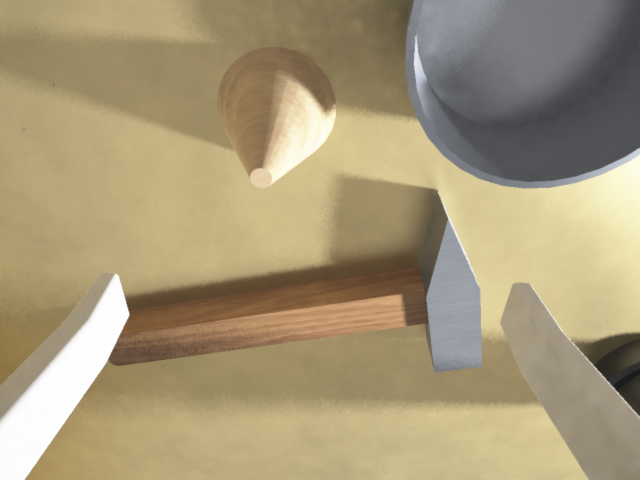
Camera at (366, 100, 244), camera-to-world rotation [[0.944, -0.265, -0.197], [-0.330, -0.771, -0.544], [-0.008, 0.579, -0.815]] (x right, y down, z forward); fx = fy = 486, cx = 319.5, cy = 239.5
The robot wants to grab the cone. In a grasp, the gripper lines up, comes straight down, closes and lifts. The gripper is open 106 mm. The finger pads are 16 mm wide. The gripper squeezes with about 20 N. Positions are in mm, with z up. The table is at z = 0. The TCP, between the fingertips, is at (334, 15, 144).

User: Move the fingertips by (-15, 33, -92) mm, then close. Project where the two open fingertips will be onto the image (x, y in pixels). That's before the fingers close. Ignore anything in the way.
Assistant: (124, 90) and (389, 97)

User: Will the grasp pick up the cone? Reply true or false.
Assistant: false
